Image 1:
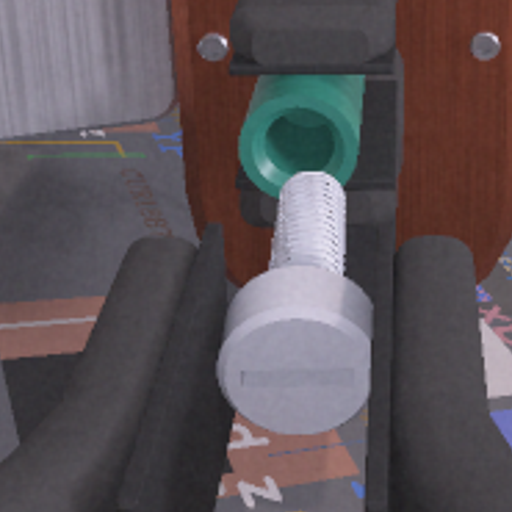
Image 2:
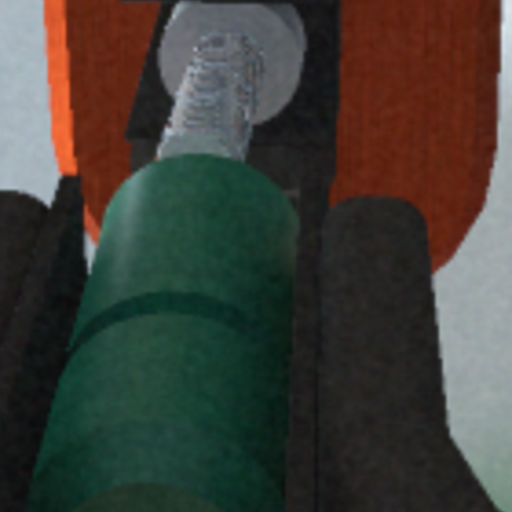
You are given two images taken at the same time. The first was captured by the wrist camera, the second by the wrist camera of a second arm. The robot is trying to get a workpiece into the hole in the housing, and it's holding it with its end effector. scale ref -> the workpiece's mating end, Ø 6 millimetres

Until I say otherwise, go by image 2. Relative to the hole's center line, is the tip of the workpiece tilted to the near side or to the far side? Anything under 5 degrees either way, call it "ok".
ok
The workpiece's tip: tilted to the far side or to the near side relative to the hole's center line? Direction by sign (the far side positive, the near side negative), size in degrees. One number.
-1
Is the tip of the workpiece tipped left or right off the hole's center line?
Left
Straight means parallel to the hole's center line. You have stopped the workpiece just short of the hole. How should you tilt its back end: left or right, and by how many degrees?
Left, 4°
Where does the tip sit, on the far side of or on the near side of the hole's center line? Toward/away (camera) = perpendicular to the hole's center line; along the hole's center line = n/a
Far side
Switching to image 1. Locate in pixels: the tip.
[312, 197]
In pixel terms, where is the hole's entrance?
[298, 149]
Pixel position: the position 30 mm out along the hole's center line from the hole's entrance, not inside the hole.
[259, 341]
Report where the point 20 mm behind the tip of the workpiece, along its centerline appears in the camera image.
[299, 355]
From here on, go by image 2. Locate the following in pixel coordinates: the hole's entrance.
[201, 242]
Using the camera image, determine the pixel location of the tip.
[196, 170]
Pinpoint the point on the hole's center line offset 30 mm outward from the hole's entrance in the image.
[235, 23]
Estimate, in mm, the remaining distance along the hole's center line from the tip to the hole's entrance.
12.1 mm
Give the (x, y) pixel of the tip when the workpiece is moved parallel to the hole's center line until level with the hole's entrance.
[177, 277]
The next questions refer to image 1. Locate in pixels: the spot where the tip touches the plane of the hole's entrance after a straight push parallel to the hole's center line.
[322, 135]
